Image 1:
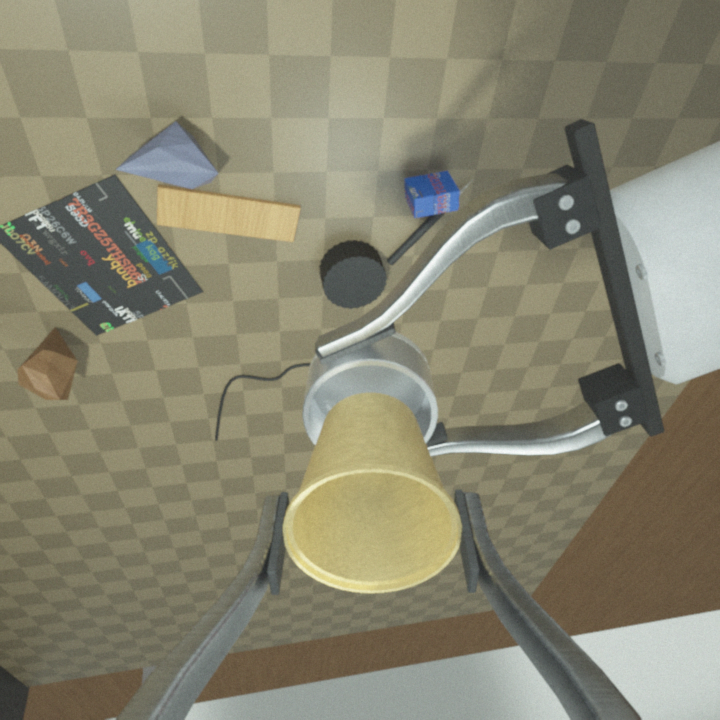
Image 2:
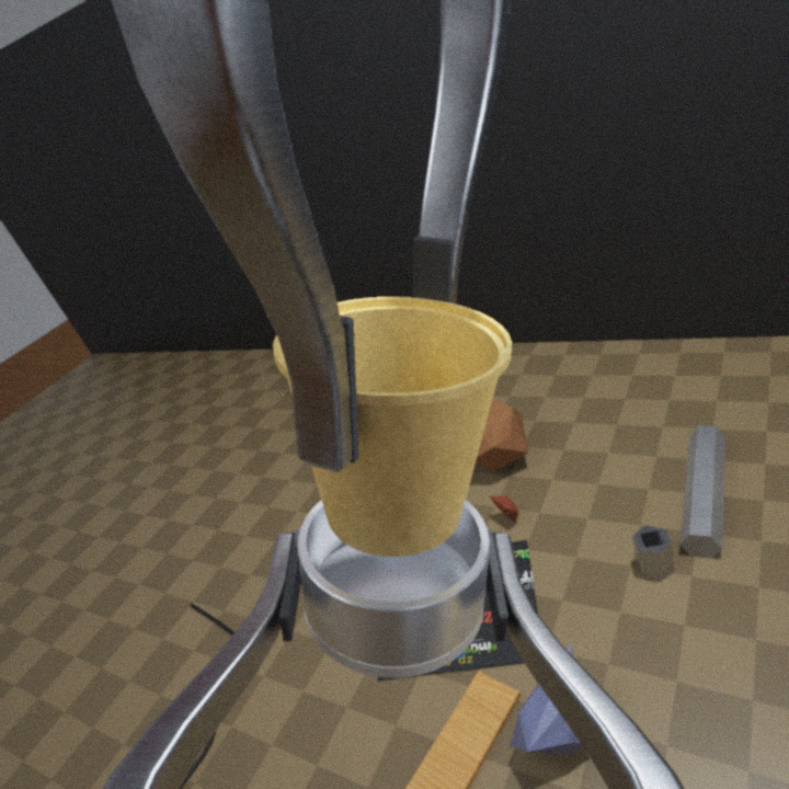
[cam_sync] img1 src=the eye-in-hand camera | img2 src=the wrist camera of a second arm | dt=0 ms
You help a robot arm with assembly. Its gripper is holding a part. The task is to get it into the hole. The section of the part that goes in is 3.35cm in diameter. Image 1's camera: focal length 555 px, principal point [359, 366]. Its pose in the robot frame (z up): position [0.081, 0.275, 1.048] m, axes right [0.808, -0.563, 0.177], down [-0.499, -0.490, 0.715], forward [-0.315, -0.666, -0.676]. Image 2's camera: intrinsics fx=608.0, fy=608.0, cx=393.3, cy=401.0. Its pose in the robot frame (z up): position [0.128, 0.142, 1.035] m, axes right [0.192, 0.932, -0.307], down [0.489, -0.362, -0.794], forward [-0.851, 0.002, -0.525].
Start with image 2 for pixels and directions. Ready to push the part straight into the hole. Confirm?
Yes. It's lined up and straight, so push it straight in.

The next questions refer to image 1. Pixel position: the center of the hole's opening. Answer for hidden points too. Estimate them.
[370, 417]

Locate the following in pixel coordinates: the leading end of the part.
[370, 431]

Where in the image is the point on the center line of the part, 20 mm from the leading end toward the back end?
[371, 471]

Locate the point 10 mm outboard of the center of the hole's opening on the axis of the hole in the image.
[370, 434]

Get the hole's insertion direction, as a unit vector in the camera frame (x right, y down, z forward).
[0.01, -0.53, 0.85]

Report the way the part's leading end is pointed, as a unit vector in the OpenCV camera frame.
[0.01, -0.53, 0.85]

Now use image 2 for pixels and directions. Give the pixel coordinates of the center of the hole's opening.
[393, 533]

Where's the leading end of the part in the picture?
[393, 508]

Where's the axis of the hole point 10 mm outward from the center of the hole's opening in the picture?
[393, 503]

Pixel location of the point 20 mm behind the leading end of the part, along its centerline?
[393, 442]

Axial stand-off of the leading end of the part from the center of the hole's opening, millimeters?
8.3 mm

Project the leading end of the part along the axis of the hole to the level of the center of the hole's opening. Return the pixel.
[393, 533]

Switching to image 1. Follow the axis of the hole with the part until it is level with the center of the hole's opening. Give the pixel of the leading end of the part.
[370, 417]
